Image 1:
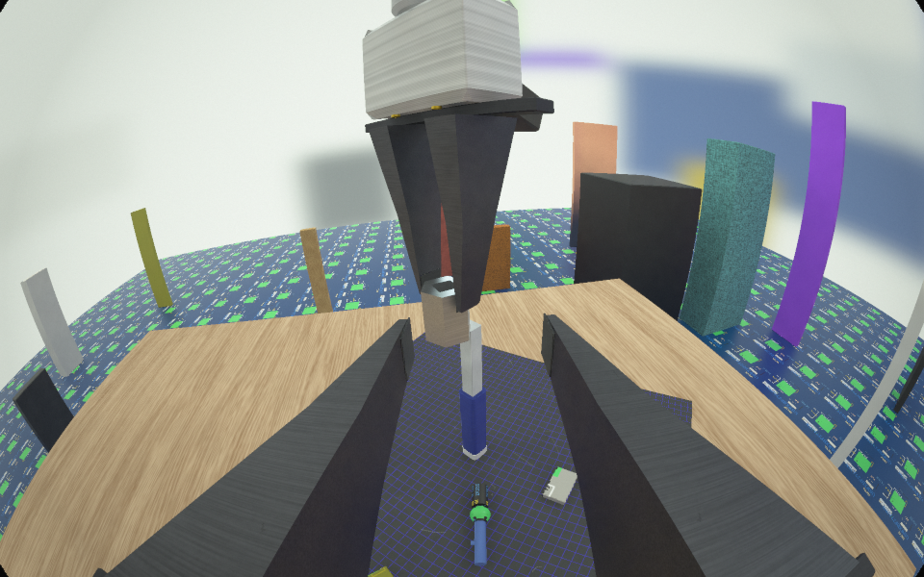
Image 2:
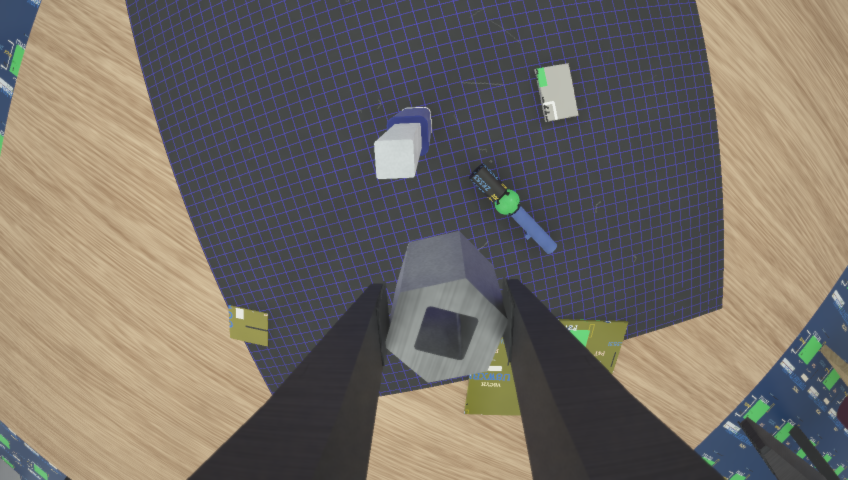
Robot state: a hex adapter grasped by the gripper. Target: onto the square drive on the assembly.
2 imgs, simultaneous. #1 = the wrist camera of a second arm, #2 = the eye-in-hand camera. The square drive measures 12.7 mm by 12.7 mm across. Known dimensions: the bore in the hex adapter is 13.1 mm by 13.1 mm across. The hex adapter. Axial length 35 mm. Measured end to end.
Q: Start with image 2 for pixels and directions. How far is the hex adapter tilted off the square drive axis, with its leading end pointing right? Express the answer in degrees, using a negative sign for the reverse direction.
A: 0.0

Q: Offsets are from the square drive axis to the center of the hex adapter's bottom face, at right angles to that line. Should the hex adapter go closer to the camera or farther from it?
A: Closer

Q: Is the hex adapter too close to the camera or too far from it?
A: Too far

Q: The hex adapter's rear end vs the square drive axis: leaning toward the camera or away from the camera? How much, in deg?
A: 0.0 degrees

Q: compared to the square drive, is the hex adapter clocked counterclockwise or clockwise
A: clockwise

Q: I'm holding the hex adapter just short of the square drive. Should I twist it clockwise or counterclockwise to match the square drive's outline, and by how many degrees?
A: Counterclockwise, 18.4 degrees.

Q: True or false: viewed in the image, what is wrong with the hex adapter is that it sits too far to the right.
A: True

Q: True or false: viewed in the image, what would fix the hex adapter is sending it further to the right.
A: False
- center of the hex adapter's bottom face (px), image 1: (448, 334)
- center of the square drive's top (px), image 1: (470, 325)
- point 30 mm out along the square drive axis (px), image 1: (468, 290)
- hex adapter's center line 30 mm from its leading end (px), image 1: (445, 292)
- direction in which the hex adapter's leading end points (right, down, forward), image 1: [0.04, 0.91, 0.42]
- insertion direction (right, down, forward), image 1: [0.04, 0.91, 0.42]
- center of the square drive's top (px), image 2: (394, 159)
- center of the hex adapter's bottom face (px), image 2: (444, 276)
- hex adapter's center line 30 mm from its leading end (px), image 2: (445, 324)
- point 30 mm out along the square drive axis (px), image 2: (383, 178)
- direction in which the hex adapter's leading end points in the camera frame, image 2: [0.03, -0.34, 0.94]
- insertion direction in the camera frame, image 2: [0.03, -0.34, 0.94]
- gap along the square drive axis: 15.4 mm
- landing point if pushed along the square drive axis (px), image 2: (443, 257)
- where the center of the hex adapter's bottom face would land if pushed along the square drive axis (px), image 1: (450, 353)
